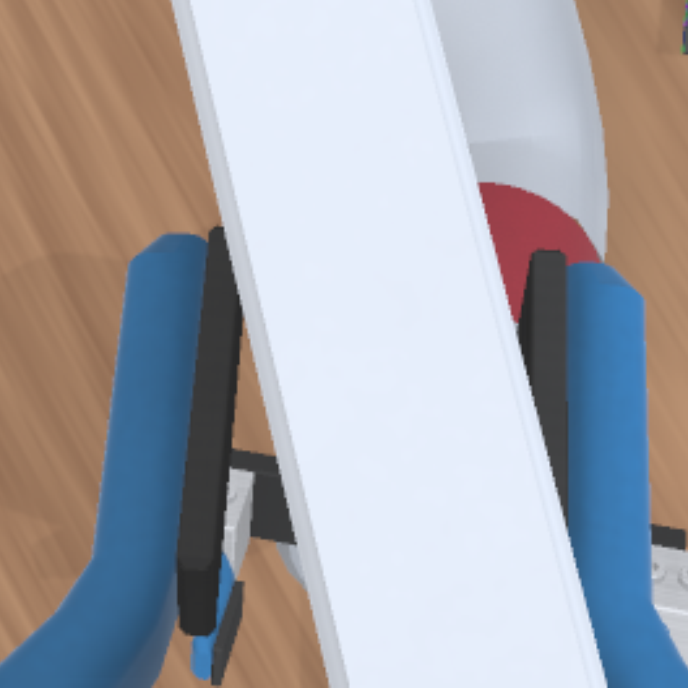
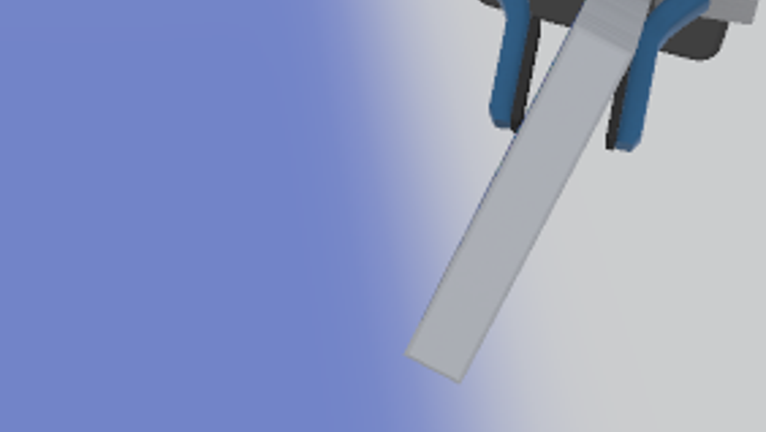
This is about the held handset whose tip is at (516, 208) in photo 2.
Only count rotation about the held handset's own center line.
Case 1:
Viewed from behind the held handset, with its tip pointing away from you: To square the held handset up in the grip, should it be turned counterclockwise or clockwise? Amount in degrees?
clockwise, 17°
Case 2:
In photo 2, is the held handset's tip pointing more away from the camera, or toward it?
toward
